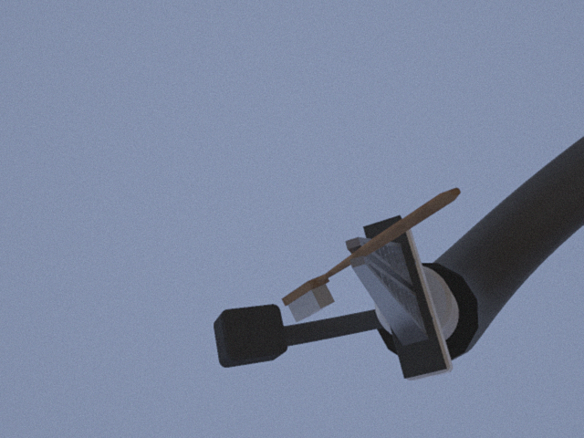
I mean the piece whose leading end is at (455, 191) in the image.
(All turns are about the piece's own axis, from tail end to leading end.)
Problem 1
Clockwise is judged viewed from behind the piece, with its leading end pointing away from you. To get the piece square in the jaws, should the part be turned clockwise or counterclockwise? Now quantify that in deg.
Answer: Counterclockwise, 16 deg
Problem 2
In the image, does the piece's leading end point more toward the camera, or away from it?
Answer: Toward
